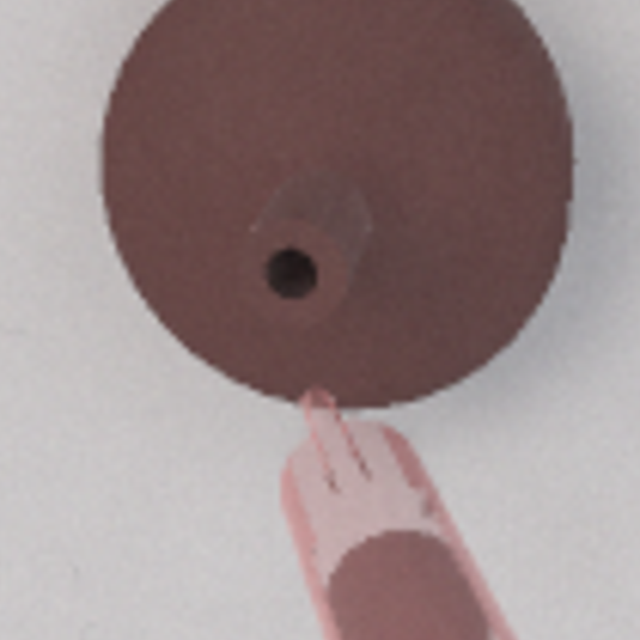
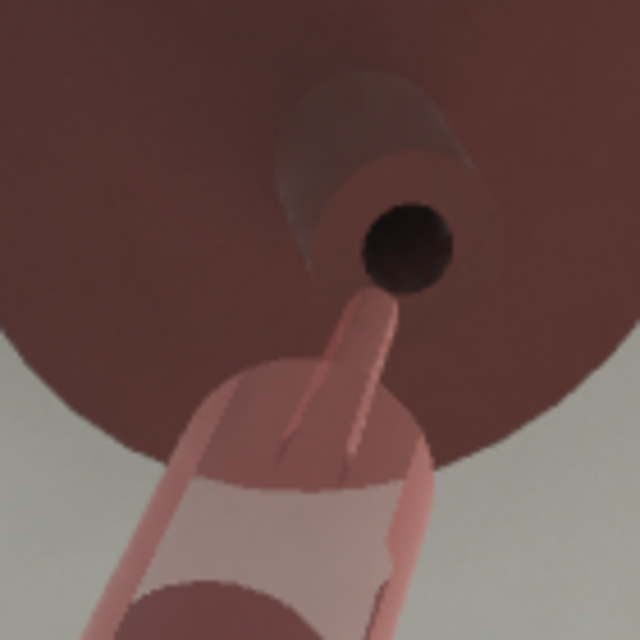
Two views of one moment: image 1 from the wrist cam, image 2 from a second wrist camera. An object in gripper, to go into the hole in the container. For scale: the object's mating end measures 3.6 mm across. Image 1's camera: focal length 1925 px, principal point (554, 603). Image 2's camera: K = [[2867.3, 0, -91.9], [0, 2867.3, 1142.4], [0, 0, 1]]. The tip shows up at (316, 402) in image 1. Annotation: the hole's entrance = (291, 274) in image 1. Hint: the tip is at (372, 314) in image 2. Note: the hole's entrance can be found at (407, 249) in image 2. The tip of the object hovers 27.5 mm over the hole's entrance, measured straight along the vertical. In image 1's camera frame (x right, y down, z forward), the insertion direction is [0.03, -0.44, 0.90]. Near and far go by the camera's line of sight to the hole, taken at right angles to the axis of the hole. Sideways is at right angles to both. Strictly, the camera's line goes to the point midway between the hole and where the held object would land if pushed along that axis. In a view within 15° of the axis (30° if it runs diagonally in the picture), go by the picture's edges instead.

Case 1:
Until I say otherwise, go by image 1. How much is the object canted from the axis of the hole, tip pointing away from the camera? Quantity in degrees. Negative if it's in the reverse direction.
+9
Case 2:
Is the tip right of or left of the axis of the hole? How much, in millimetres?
right, 7.5 mm
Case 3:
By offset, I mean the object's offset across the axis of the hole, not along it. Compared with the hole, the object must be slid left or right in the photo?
Left
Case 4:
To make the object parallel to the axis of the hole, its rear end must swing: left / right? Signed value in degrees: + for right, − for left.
-13
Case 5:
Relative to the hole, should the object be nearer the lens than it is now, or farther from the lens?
Nearer
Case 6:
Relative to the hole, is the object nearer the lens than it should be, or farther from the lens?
Farther
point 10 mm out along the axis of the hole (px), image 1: (277, 302)
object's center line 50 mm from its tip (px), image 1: (404, 610)
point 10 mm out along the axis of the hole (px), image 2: (431, 296)
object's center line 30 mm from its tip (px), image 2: (283, 532)
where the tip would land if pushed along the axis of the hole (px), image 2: (311, 182)
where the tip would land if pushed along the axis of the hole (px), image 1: (351, 313)
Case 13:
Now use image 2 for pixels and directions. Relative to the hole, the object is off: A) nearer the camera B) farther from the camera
A
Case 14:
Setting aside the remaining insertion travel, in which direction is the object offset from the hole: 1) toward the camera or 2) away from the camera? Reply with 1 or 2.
1
